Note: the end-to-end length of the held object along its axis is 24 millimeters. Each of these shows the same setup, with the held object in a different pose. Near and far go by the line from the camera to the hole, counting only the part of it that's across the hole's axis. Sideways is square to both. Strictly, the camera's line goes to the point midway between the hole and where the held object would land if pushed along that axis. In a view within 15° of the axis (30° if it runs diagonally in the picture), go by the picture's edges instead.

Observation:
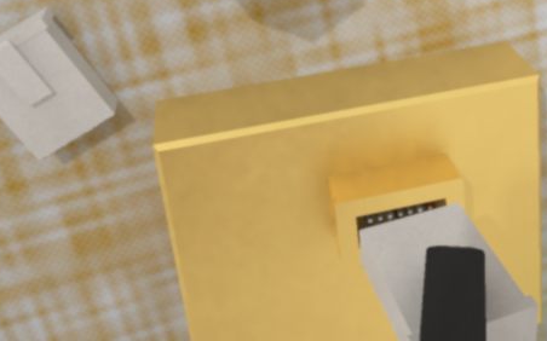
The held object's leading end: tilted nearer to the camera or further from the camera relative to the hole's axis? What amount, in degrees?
7° nearer
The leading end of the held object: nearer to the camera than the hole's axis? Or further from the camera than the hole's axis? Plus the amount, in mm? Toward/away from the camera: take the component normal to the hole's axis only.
14.2 mm nearer
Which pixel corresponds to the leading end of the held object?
[409, 230]
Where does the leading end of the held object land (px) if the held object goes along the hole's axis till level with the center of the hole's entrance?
[380, 164]

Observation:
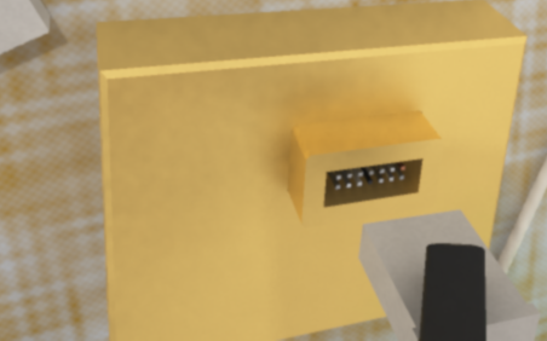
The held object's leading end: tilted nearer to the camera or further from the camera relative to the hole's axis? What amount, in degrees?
0°
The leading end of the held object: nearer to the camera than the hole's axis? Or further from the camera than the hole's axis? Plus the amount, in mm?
1.6 mm further
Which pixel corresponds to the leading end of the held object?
[409, 231]
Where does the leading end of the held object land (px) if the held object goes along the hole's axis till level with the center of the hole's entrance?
[382, 185]

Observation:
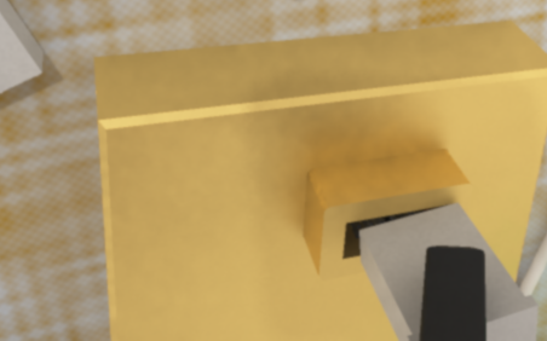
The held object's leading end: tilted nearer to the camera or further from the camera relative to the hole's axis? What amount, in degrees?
2° further
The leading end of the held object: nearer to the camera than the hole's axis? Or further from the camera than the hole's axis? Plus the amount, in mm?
1.0 mm further
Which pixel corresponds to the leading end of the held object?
[409, 230]
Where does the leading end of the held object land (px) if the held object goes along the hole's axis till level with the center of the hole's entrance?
[408, 229]

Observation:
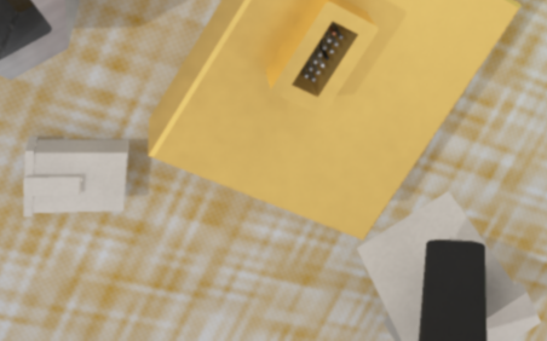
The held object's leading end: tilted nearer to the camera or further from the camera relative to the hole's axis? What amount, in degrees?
5° nearer
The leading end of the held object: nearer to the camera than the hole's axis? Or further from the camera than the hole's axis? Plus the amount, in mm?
3.5 mm further
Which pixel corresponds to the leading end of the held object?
[409, 231]
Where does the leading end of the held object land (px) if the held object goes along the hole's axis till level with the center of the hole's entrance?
[331, 71]

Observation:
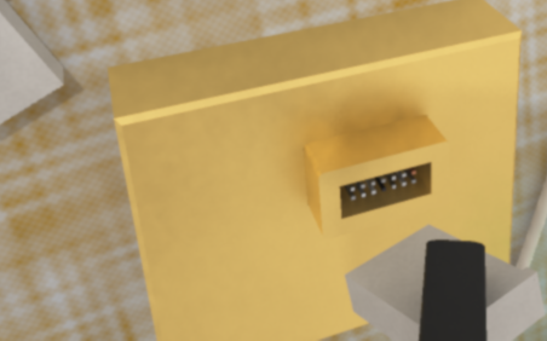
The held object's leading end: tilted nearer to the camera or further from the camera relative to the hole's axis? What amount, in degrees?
9° further
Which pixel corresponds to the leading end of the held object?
[391, 265]
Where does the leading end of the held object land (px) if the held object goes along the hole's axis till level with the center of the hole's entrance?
[354, 199]

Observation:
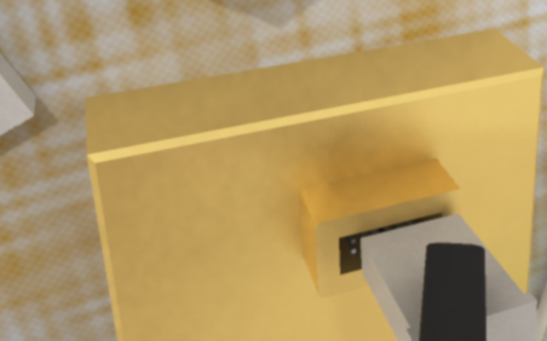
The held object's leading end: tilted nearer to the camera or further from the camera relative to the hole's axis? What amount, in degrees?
4° further
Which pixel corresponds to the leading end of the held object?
[410, 241]
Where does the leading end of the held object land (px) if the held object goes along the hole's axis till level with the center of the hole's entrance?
[408, 237]

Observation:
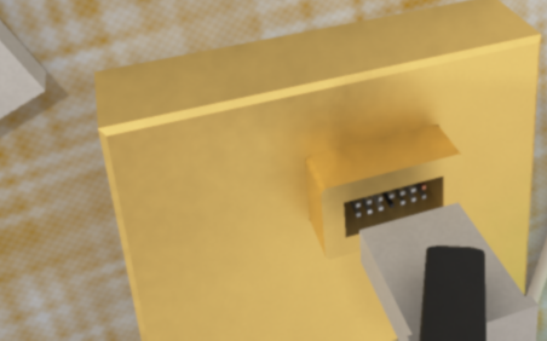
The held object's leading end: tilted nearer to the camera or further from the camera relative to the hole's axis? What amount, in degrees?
0°
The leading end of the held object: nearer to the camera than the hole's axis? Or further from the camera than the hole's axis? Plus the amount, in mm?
0.0 mm
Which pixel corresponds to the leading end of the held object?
[409, 230]
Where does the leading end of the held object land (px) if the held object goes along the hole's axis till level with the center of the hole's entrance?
[395, 206]
